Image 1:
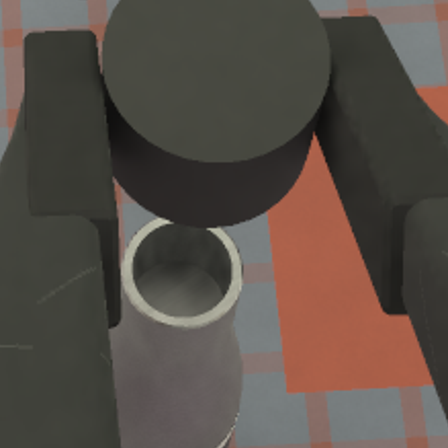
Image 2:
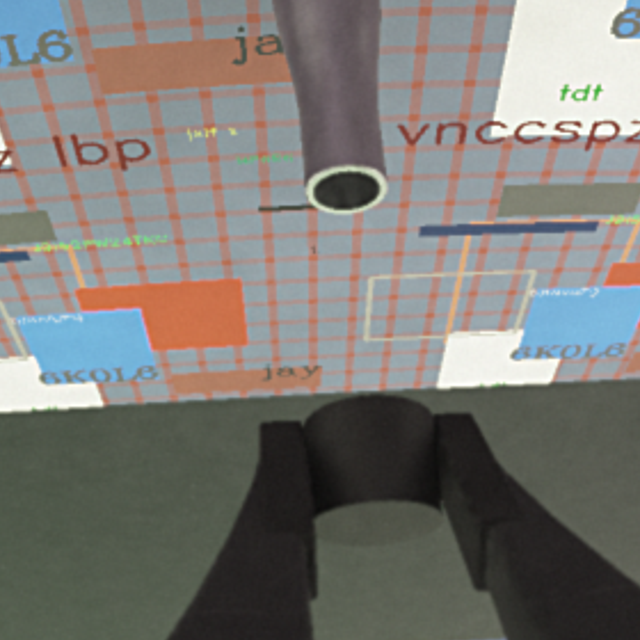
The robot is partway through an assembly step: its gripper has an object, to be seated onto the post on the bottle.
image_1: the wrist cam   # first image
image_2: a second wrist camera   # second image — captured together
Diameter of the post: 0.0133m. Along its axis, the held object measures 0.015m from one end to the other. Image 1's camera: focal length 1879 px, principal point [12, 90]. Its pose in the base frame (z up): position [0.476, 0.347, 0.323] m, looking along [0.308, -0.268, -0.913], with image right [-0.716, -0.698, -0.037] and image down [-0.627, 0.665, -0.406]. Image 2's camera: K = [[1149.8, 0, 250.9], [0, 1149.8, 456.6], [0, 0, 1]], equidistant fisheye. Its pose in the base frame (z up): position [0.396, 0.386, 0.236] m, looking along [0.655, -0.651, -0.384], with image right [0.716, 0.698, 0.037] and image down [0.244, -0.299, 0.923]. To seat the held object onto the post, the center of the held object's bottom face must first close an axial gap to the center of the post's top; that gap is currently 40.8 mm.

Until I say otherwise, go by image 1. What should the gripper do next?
Shift the object 1 mm away from the camera. Then push it straight on.
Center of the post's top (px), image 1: [182, 269]
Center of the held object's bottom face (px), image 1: [204, 130]
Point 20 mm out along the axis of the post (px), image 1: [191, 204]
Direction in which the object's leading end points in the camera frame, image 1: [0.04, 0.41, 0.91]
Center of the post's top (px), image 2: [346, 191]
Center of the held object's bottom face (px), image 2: [367, 422]
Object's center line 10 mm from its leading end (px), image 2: [373, 487]
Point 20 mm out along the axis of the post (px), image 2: [356, 298]
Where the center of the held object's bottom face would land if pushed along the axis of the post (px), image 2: [346, 188]
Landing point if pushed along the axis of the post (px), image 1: [183, 276]
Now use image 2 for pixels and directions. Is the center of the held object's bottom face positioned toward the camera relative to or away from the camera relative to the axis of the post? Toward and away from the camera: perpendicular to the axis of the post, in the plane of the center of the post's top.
Toward
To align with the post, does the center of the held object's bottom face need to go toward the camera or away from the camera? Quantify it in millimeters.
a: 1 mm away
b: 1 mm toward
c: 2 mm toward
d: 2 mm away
a
